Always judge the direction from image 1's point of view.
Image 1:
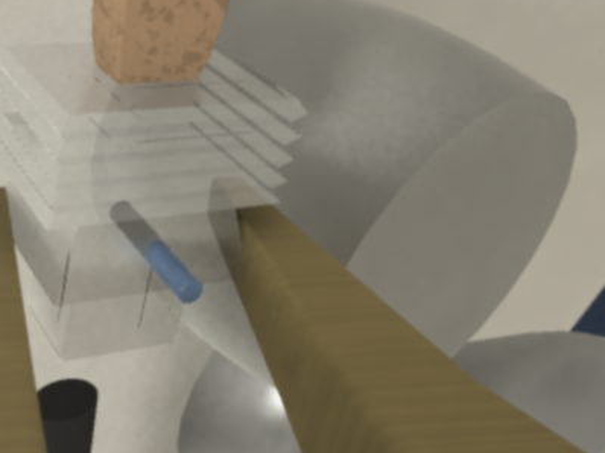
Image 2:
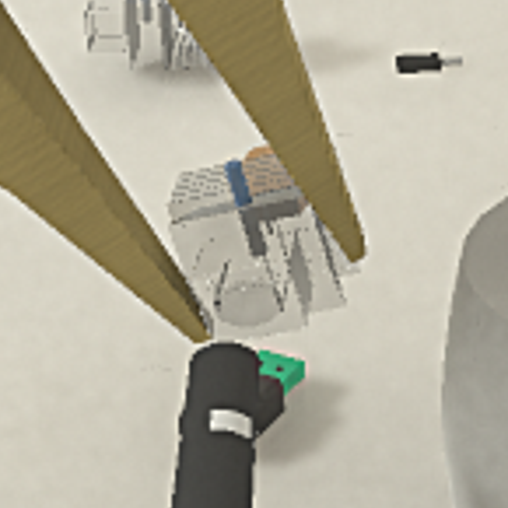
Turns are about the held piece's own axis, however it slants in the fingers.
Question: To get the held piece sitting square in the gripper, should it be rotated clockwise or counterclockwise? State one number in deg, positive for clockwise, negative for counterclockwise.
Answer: 16
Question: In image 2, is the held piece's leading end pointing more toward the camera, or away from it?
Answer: toward
